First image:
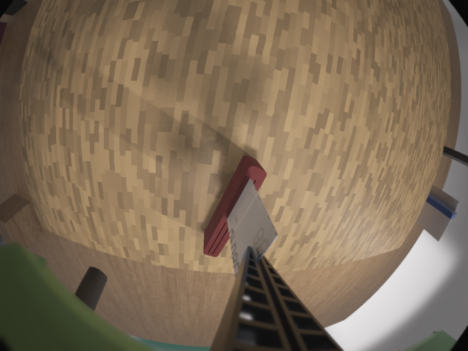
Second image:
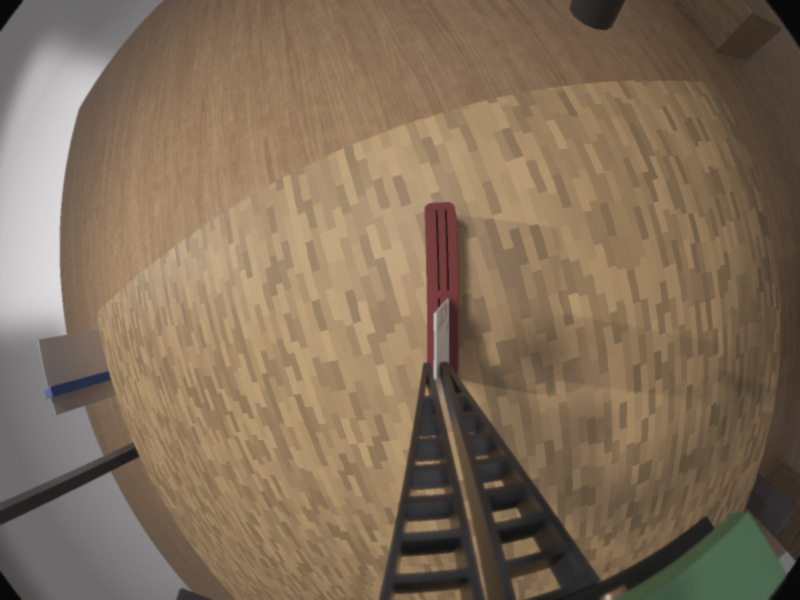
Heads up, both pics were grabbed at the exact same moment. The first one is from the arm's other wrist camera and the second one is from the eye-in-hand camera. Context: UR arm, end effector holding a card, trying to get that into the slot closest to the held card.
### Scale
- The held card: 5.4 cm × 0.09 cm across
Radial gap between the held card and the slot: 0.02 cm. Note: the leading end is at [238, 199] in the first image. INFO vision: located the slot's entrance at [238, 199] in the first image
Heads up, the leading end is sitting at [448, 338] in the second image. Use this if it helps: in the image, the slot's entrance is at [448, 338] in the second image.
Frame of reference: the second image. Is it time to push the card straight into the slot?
Yes. It's lined up and straight, so push it straight in.
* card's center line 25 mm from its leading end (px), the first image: [241, 213]
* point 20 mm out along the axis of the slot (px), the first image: [241, 210]
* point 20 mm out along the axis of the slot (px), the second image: [446, 344]
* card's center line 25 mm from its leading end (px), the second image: [445, 346]
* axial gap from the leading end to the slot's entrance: 0.02 cm
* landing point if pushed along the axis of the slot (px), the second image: [448, 338]
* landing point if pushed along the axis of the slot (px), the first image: [238, 199]
